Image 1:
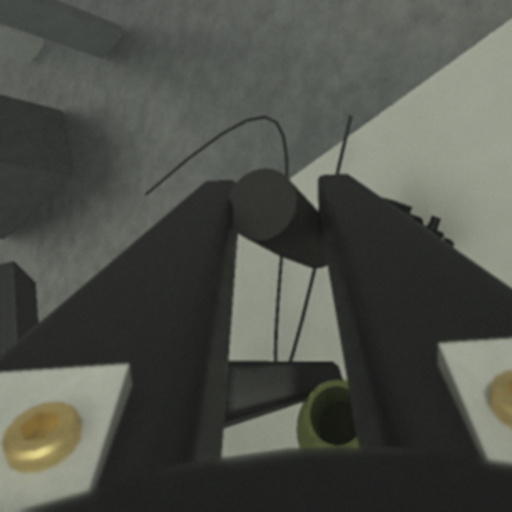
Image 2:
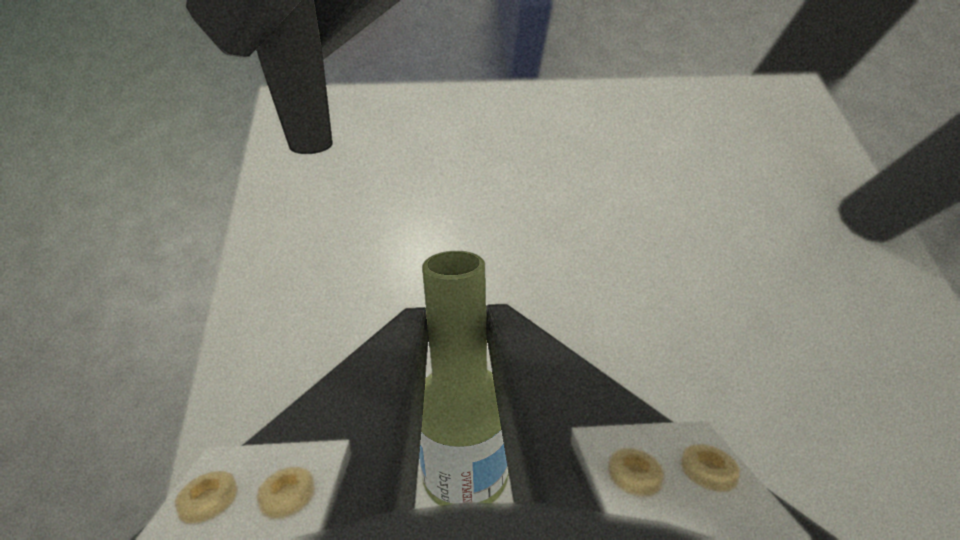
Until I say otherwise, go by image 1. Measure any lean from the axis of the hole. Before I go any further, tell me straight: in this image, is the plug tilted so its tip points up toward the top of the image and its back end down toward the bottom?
Yes
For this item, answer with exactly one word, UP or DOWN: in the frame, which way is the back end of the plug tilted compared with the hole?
DOWN
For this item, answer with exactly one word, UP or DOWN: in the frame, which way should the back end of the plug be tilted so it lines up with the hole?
UP
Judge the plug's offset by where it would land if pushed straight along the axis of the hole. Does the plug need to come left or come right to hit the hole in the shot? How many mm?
Right, 2.3 mm
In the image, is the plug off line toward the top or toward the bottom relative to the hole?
Toward the top
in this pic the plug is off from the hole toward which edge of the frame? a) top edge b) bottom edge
a
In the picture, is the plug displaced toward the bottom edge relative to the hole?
No
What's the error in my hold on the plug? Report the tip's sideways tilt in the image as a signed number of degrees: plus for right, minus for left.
12°
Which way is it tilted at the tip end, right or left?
right
